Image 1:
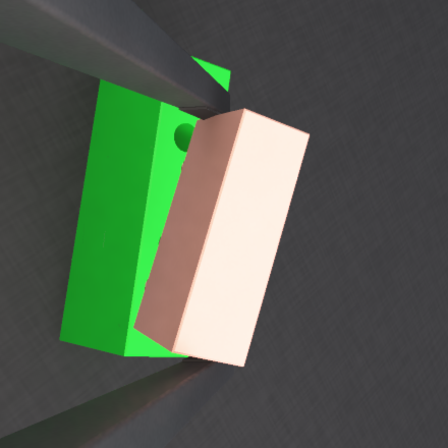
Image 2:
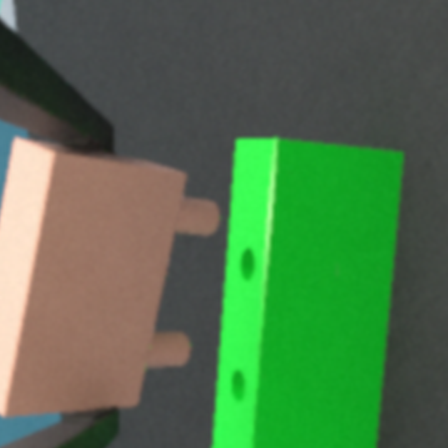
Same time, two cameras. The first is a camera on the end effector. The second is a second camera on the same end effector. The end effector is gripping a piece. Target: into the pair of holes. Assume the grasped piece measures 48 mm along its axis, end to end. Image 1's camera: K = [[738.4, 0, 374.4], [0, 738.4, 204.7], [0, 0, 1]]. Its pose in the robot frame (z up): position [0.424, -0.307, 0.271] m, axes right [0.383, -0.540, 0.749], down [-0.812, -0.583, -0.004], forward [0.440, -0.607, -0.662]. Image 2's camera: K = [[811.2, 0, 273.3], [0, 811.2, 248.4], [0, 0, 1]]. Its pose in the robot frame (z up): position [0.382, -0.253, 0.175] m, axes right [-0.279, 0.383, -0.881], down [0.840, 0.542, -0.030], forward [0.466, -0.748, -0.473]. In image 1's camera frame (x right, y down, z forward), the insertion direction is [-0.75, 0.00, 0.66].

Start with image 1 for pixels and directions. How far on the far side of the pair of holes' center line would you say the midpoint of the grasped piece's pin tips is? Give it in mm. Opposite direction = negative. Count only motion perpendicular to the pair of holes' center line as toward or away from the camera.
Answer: -13.4

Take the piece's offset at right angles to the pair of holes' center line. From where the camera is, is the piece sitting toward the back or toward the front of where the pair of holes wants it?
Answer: front

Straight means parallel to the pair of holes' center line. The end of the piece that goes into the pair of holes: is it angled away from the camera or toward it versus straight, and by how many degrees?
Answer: Away from the camera, 16.7°

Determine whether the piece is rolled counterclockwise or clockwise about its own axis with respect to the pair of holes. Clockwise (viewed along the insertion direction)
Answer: clockwise

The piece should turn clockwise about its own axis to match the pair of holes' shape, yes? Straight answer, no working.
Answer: no

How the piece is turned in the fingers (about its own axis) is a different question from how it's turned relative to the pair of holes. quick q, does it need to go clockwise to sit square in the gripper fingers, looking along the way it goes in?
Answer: no

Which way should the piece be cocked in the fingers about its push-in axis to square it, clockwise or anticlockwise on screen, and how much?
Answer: anticlockwise, 16.9°
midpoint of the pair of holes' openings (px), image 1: (179, 190)
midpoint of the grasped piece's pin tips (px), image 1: (177, 228)
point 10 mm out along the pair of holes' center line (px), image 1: (198, 190)
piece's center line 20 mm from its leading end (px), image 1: (201, 231)
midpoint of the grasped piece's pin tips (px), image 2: (195, 284)
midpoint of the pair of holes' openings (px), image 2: (242, 325)
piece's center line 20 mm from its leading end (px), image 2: (126, 281)
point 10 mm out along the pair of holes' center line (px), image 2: (208, 326)
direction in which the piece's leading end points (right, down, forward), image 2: [0.71, 0.07, 0.70]
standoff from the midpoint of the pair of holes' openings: 19.4 mm
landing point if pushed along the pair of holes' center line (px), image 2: (266, 284)
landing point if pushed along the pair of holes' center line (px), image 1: (139, 226)
